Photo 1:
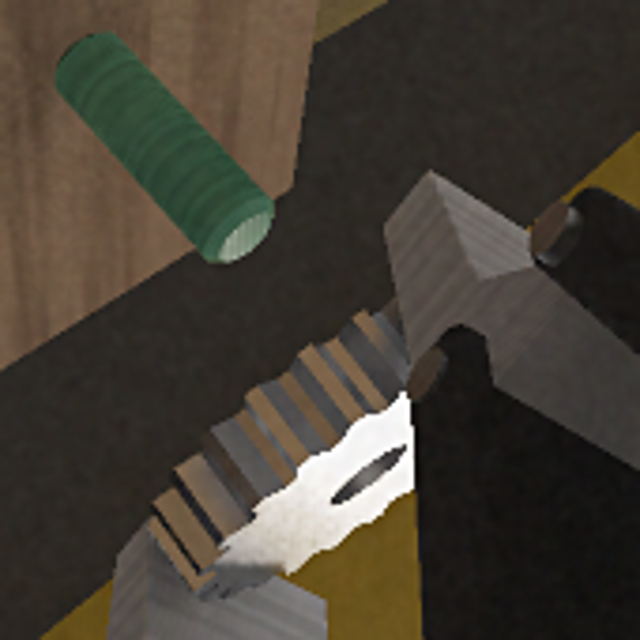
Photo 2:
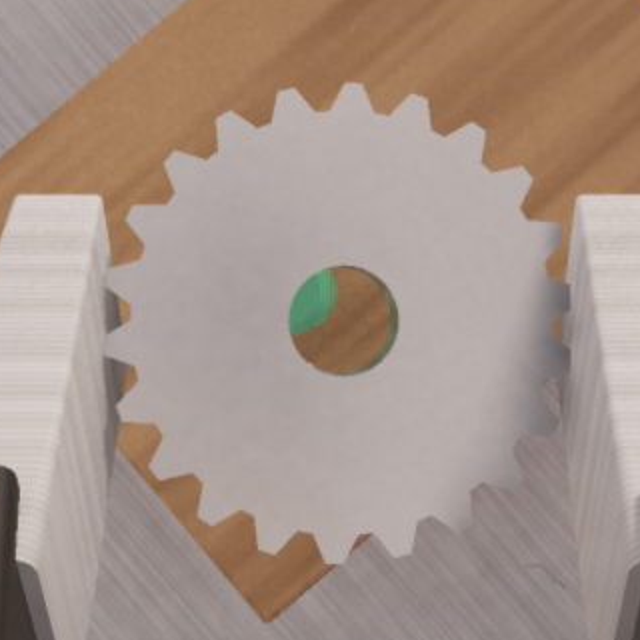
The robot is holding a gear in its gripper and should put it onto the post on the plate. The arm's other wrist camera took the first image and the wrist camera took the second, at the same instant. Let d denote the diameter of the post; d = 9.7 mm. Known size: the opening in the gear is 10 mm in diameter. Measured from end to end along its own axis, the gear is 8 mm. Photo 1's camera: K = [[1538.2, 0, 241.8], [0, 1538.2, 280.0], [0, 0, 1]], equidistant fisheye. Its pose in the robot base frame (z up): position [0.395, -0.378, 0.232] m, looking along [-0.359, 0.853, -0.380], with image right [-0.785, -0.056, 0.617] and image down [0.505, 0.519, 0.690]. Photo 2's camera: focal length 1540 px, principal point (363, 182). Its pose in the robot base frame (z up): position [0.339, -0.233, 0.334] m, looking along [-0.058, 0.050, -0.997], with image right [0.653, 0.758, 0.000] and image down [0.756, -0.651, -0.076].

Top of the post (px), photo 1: (246, 237)
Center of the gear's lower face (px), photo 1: (320, 412)
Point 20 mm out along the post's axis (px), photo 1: (365, 368)
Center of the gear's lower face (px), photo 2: (338, 319)
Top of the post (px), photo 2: (287, 291)
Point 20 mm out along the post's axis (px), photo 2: (277, 290)
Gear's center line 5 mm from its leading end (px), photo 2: (341, 320)
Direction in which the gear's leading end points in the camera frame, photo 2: [-0.07, 0.08, 0.99]
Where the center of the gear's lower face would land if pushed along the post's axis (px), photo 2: (341, 317)
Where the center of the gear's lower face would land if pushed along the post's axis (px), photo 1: (201, 277)

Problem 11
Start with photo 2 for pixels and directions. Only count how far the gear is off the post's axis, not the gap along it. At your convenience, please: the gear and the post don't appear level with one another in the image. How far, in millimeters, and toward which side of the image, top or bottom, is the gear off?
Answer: Toward the bottom, 2.8 mm

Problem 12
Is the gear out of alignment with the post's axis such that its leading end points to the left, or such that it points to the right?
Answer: Left
